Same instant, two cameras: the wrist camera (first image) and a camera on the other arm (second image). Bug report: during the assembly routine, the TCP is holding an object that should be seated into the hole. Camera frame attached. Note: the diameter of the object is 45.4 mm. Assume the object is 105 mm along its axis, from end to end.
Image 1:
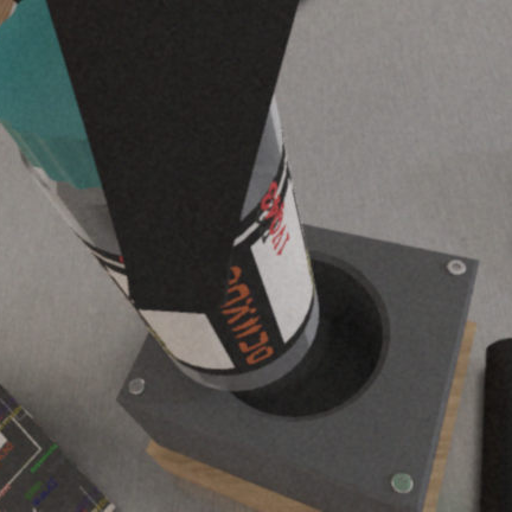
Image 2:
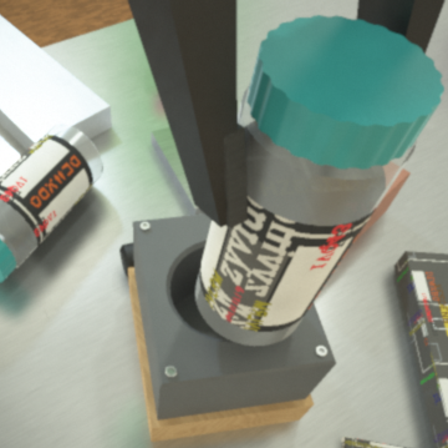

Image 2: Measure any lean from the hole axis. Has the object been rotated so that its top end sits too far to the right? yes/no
yes

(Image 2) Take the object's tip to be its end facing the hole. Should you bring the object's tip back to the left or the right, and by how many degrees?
The right, 2.1°

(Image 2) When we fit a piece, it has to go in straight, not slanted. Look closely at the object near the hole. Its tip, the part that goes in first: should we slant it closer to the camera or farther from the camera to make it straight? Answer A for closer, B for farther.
B

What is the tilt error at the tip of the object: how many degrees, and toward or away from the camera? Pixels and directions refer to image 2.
1.6° toward the camera

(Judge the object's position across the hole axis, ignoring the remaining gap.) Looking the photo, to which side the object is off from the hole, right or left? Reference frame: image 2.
Right

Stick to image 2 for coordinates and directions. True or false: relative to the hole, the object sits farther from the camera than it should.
False

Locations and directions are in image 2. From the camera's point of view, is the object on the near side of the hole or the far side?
The near side.

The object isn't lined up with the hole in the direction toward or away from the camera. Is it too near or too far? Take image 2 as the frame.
Too near
